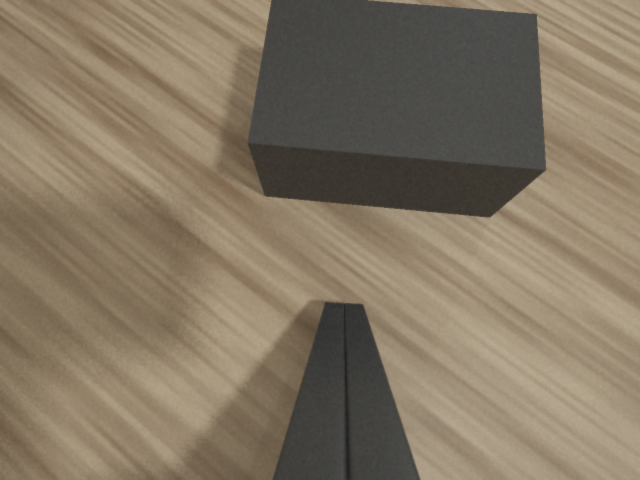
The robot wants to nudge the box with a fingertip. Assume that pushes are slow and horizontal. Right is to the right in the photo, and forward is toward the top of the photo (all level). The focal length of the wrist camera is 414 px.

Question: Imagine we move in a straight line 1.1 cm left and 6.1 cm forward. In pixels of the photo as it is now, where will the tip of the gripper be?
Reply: [303, 118]

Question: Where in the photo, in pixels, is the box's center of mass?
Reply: [389, 113]

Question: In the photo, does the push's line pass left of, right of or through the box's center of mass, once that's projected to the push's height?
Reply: Left of it

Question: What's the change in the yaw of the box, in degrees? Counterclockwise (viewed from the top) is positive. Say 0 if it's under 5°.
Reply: -33

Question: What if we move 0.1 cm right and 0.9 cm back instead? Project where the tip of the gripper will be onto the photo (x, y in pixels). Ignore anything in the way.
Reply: [346, 348]

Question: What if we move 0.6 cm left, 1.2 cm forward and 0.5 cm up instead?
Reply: [319, 266]
